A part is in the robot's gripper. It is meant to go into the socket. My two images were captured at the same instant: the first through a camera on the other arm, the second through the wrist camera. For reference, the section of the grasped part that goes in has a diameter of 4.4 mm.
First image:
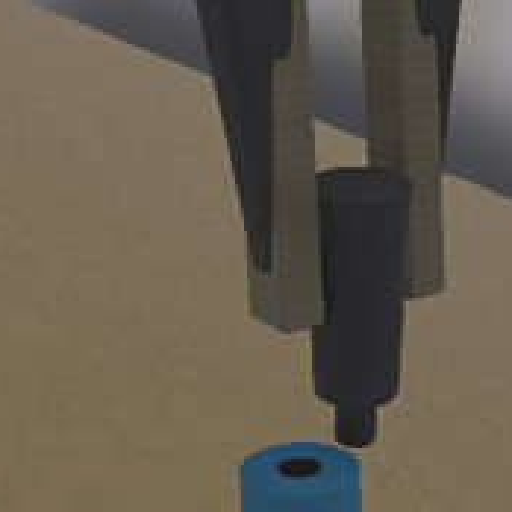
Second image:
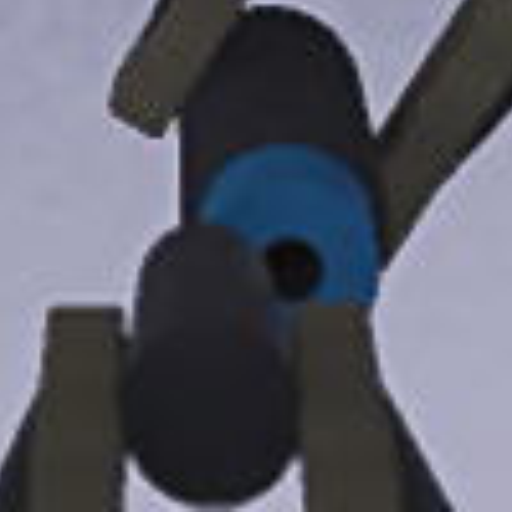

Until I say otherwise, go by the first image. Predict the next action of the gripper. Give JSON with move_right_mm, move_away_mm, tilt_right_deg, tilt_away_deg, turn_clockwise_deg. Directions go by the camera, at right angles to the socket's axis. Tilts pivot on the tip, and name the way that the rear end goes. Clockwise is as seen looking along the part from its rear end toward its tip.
{"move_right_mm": -6.1, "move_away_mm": -2.2, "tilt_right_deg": -3, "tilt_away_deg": 6, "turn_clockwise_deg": 0}
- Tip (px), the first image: (355, 437)
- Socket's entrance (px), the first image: (299, 467)
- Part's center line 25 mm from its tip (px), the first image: (358, 221)
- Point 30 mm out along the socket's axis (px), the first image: (283, 195)
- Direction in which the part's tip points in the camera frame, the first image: [0.01, 0.96, 0.28]
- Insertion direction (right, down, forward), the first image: [0.06, 0.98, 0.18]
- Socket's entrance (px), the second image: (290, 270)
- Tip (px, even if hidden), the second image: (201, 263)
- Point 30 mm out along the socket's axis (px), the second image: (316, 484)
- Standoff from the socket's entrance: 2 mm
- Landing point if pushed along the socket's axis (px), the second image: (201, 250)
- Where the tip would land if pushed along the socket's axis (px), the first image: (356, 456)
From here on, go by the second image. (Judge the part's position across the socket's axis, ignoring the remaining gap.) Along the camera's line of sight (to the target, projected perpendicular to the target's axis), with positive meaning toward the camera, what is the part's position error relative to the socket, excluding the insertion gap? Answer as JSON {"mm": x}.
{"mm": 2}
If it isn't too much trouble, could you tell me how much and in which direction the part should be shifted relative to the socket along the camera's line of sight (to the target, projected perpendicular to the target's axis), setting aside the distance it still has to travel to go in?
2 mm away from the camera
